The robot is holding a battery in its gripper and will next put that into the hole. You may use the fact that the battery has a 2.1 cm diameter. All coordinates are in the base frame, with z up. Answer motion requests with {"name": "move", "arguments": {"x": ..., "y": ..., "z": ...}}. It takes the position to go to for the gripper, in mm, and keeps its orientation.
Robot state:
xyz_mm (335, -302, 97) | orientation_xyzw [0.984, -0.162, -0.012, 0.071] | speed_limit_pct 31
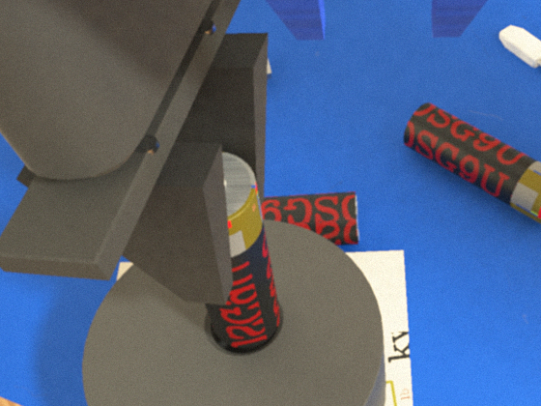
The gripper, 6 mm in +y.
{"name": "move", "arguments": {"x": 335, "y": -296, "z": 97}}
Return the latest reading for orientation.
[0.984, -0.162, -0.012, 0.071]
